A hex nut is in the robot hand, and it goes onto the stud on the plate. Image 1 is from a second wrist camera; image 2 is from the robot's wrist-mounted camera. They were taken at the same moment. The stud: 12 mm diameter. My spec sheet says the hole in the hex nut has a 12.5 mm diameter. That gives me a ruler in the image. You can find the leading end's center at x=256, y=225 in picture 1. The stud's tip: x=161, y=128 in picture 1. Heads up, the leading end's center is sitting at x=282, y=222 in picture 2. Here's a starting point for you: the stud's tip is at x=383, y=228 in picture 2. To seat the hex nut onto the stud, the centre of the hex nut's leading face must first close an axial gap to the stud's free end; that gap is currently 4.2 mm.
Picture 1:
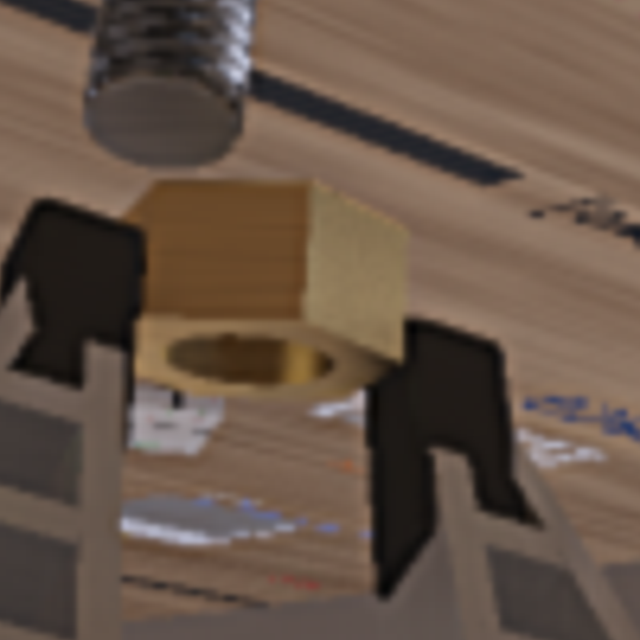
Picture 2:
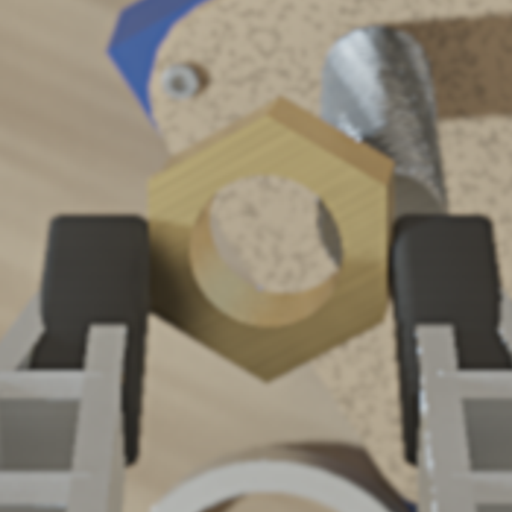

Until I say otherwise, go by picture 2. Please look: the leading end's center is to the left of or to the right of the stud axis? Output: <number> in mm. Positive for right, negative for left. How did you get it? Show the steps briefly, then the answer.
Leading end at x=282, y=222, stud at x=383, y=228
Gap along the axis ≈ 4.2 mm
Pushed straight on, it lands at x=283, y=202
Its miss has a component of 100.3 px left
Scale that way ≈ 11.38 px/mm
Offset = 100.3 / 11.38 = 8.8 mm
So: -8.8
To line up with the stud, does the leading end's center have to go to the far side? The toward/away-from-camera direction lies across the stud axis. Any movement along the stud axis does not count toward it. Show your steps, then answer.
Picture 2: leading end at x=282, y=222, stud at x=383, y=228
Picture 1: leading end at x=256, y=225, stud at x=161, y=128
Let g be the gap along the axis, d the offset away from picture 2's camera, and s the offset to the right in picture 2
s ≈ -8.8 mm
In picture 2 it looks -0.9 mm out along the axis: 0.42 g + 0.91 d + 0.06 s = -0.9
In picture 1 it looks 6.1 mm out along the axis: 0.82 g - 0.55 d - 0.16 s = 6.1
Solving: g = 4.2 mm, d = -2.3 mm
So: Yes
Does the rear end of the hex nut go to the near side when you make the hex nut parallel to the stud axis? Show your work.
Leading end at x=282, y=222
10 mm back along its center line: x=266, y=250
If it were straight, that would be at x=278, y=274
The difference has a component of 22.0 px to the near side
At about 11.24 px/mm, that's 22.0 / 11.24 = 2.0 mm
Its rear end leans asin(2.0 / 10) = 12° that way, so its leading end points to the far side
So: No
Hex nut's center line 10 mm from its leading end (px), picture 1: x=247, y=358
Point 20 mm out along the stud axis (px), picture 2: x=388, y=336
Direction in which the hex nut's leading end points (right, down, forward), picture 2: [0.13, -0.13, 0.98]
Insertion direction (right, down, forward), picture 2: [0.04, -0.33, 0.94]
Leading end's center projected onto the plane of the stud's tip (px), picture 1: x=261, y=178
